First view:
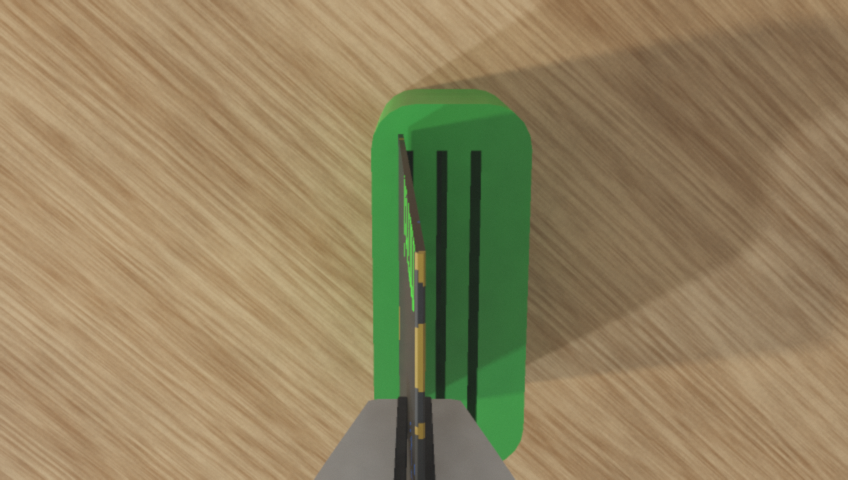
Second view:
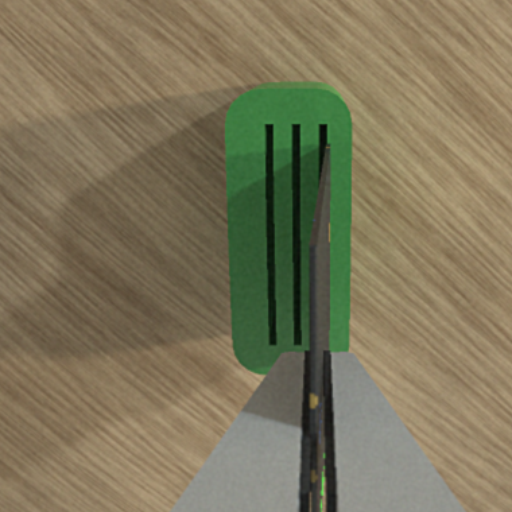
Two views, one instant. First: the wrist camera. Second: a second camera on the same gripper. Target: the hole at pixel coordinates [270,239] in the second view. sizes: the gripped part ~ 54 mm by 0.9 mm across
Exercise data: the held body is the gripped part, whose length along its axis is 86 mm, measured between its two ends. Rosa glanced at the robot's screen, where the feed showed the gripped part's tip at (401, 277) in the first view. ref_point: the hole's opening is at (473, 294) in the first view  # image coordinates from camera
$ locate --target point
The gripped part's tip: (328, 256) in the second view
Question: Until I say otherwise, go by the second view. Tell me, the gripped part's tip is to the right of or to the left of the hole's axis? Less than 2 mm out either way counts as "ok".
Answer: Right
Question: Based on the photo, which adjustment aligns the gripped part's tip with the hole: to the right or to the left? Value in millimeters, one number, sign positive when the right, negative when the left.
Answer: -14.1
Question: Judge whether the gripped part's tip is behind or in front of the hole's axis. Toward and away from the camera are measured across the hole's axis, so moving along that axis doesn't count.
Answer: Behind
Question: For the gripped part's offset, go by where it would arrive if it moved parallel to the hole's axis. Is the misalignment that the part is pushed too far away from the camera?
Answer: Yes
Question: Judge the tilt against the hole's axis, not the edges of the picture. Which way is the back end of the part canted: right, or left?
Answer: It's canted left.
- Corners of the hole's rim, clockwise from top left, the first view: (470, 152), (481, 152), (476, 426), (466, 426)
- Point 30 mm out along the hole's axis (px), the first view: (486, 351)
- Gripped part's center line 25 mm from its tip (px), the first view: (404, 320)
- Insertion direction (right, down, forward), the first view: [0.00, -0.24, 0.97]
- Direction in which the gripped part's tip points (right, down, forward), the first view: [-0.04, -0.23, 0.97]
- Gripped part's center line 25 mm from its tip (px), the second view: (325, 291)
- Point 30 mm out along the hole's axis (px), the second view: (260, 279)
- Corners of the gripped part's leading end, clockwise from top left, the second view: (326, 149), (330, 149), (329, 354), (326, 353)
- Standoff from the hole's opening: 1.1 mm
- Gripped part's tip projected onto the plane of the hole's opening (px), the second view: (328, 254)
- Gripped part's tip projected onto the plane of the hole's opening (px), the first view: (401, 275)
